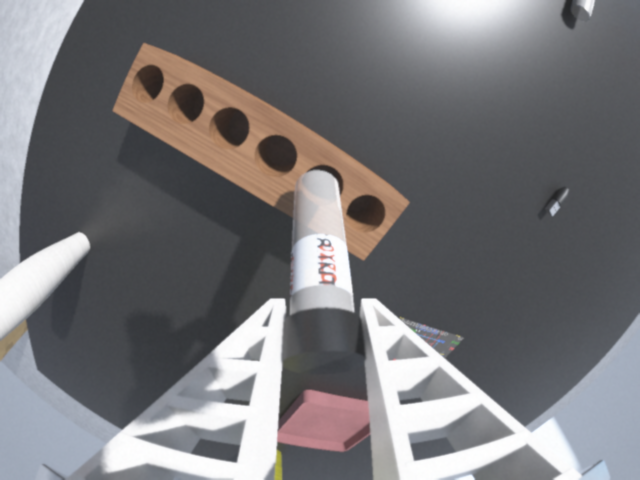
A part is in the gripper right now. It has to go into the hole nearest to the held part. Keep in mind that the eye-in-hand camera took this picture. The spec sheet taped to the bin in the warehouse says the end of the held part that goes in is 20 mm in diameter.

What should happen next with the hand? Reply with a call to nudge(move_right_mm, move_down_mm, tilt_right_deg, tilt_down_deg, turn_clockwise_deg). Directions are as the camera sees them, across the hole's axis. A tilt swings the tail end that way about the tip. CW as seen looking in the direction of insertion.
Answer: nudge(3.3, 1.7, 0, -23, 0)

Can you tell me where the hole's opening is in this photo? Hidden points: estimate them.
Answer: [322, 185]

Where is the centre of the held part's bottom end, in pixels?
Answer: [316, 187]

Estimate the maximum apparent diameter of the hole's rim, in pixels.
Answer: 42 px

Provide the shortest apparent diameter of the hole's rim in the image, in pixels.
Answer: 41 px

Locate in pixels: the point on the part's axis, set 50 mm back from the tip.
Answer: [320, 276]

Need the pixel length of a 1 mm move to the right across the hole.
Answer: 2.0

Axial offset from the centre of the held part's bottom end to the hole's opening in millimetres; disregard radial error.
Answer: Hard to tell when looking along the axis: probably 7 to 22 mm. A look from the side would help.

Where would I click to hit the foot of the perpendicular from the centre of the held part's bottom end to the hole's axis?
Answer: [323, 190]

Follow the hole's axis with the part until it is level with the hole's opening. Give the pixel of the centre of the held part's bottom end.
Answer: [316, 182]
